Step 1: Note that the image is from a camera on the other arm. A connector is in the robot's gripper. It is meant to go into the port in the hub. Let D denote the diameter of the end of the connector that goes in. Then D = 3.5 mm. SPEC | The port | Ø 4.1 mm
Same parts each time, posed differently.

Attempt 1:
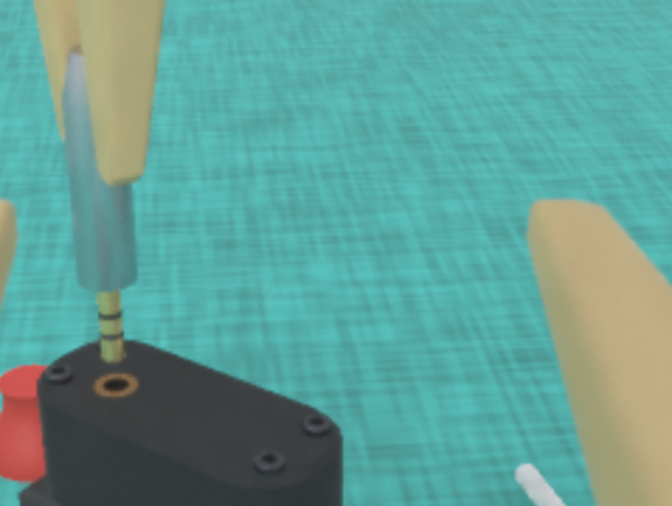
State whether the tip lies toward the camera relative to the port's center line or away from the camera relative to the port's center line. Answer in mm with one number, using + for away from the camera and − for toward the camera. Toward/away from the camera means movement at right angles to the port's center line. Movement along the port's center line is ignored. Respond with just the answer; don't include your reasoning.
0.1

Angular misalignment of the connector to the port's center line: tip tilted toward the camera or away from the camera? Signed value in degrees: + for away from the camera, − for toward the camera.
-0.1
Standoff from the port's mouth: 4.7 mm

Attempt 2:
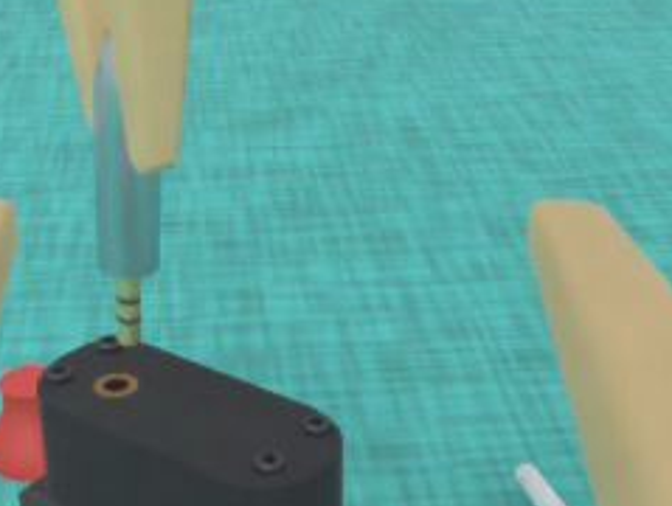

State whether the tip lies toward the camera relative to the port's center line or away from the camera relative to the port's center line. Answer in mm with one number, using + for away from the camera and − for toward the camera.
-4.2

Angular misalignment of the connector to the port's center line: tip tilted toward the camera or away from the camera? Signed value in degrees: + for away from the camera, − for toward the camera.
6.1
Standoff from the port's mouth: 10.0 mm

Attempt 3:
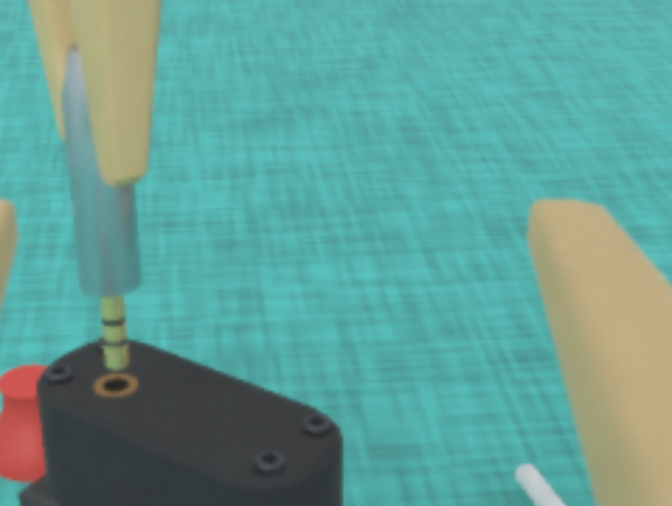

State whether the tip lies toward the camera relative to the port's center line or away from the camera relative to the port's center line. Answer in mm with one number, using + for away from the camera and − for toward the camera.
-5.7

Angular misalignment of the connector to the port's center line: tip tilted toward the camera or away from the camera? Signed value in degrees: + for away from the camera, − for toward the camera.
-0.8
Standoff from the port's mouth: 6.8 mm
